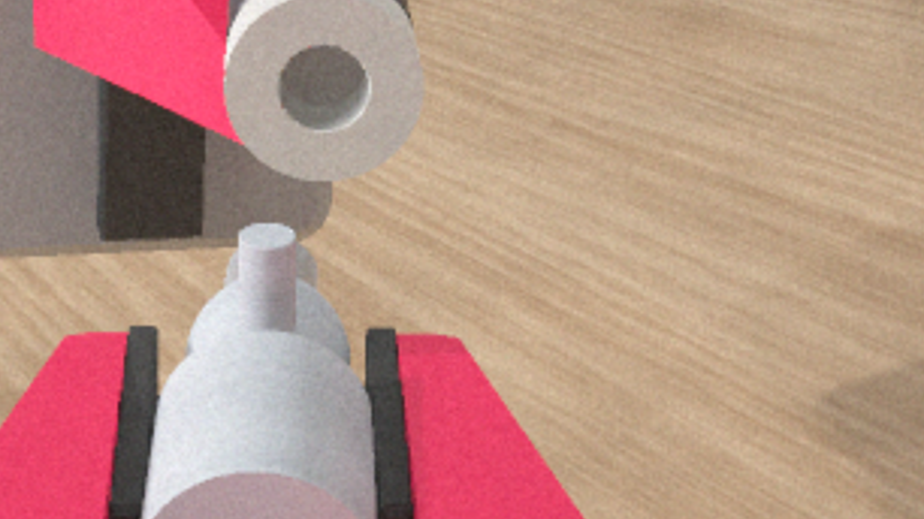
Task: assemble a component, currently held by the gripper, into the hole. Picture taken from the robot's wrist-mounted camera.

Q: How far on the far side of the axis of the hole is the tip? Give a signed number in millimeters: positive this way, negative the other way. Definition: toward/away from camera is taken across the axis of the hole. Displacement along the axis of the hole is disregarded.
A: +7.9

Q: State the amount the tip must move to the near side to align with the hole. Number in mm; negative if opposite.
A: +7.9

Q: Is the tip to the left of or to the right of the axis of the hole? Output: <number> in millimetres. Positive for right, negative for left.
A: -3.8

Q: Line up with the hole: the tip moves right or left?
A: right

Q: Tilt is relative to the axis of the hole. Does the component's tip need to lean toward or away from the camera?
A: It needs to lean away from the camera.

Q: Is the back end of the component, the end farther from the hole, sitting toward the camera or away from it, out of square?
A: Away from it

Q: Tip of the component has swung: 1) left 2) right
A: 2

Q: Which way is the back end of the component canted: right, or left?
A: It's canted left.
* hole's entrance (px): (323, 89)
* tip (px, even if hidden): (272, 271)
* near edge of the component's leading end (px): (271, 235)
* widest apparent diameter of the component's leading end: 81 px
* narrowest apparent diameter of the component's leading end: 71 px
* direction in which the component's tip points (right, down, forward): [0.02, -0.37, 0.93]
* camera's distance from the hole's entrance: 14.0 cm
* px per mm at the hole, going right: 14.6
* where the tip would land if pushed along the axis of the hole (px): (272, 197)
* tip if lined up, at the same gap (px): (329, 154)
